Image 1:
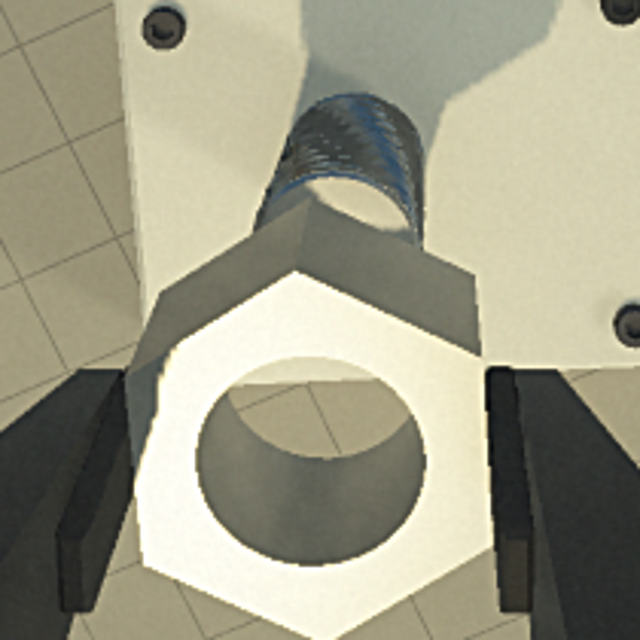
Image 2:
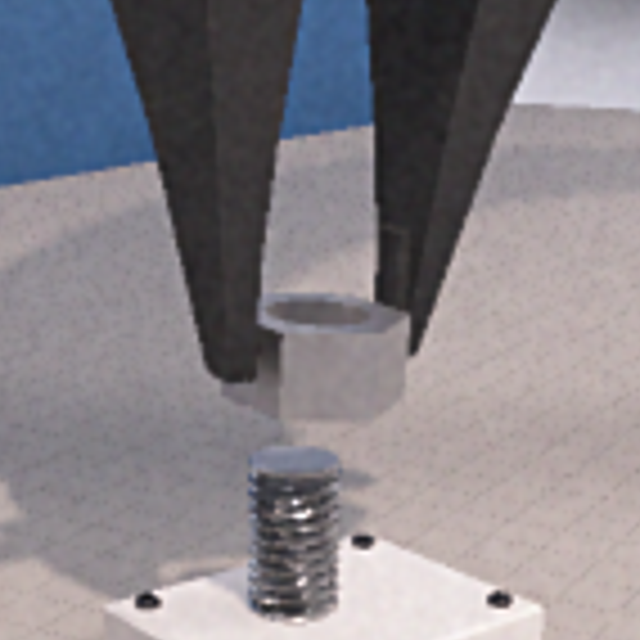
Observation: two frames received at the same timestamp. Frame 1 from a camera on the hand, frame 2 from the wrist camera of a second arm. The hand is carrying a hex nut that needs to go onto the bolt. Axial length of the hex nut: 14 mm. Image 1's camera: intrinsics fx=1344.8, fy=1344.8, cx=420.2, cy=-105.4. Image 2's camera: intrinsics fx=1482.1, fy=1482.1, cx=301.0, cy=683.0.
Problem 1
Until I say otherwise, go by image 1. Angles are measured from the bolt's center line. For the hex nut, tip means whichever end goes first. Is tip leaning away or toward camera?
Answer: toward
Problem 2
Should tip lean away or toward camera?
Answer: away
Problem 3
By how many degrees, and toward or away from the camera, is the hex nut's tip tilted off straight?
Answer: 2 degrees, toward the camera.
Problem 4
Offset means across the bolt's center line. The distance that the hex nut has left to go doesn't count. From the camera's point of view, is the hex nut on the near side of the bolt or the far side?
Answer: The far side.
